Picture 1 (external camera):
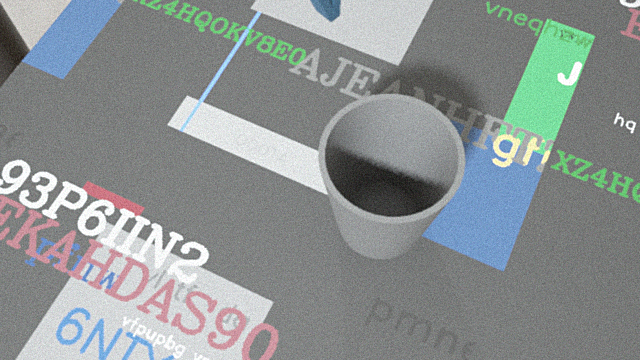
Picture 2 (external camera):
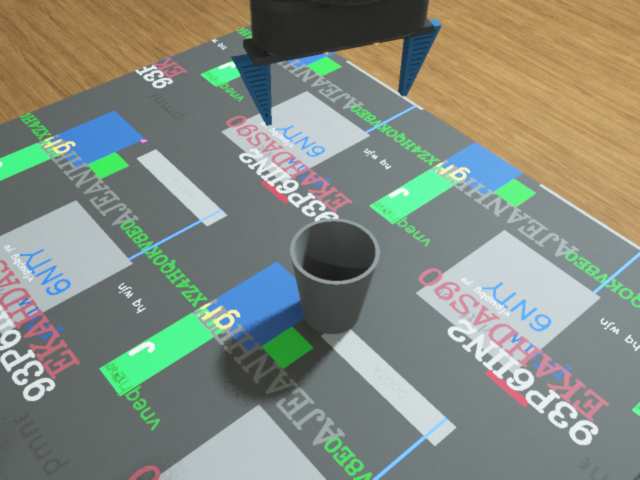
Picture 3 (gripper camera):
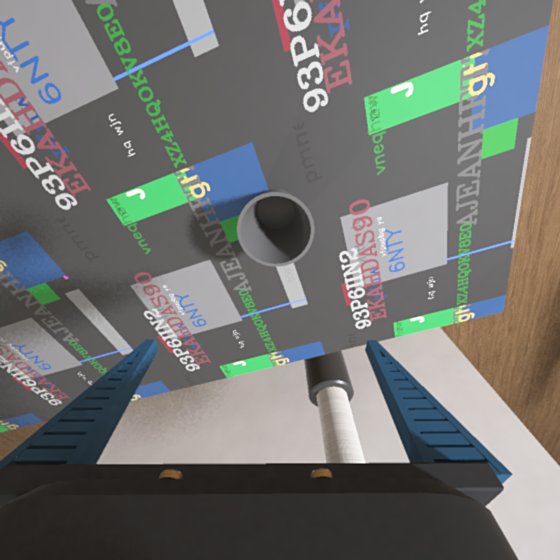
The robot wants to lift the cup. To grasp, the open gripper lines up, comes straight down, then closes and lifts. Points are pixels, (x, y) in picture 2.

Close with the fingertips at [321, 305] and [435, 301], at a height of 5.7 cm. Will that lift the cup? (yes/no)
no
